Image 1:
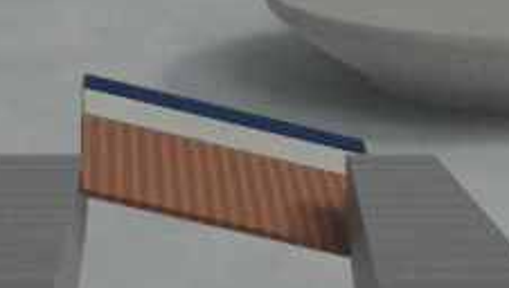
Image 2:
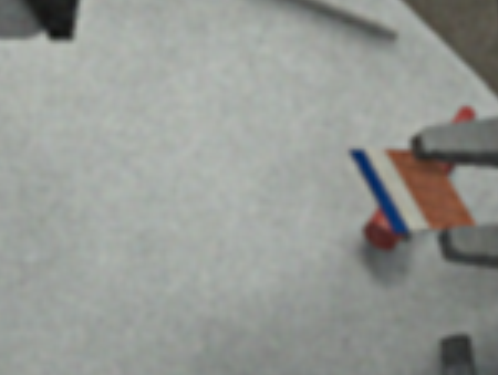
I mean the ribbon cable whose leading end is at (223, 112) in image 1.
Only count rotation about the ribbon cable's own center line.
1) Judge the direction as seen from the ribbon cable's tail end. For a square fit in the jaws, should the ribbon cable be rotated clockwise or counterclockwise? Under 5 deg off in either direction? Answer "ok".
counterclockwise
